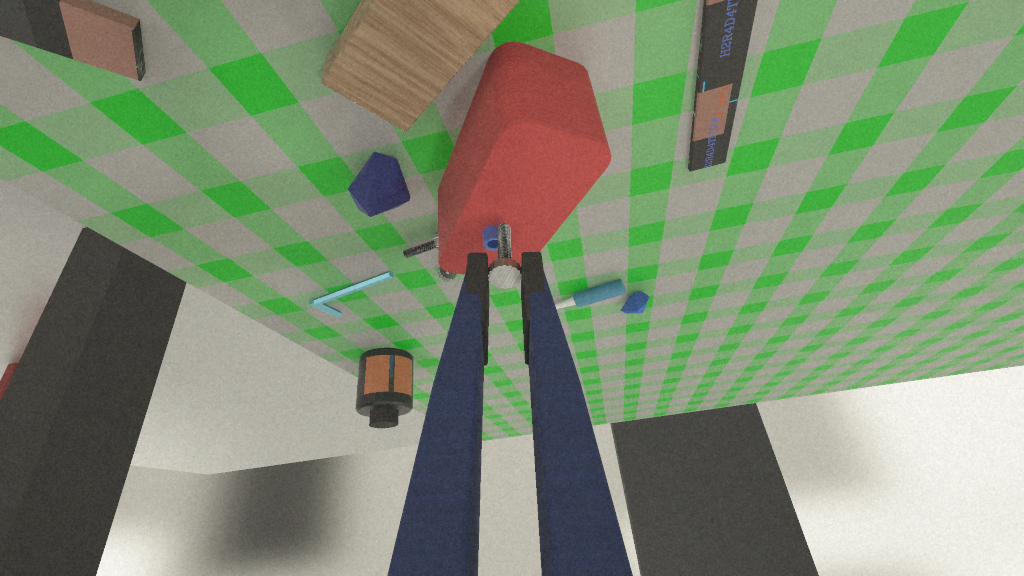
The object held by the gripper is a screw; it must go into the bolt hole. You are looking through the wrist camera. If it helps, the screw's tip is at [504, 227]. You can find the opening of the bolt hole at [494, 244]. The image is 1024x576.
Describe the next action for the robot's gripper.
Tilt the screw's rear end 3° right and 13° farther from the camera, pivoting on its tip. Shift the screw 4.6 mm left and 13.2 mm farther from the camera. Then guide it straight in.
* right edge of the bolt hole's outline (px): [501, 244]
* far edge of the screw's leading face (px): [504, 232]
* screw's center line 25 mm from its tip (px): [504, 273]
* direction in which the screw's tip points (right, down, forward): [-0.02, -0.74, 0.68]
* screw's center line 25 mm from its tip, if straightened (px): [510, 282]
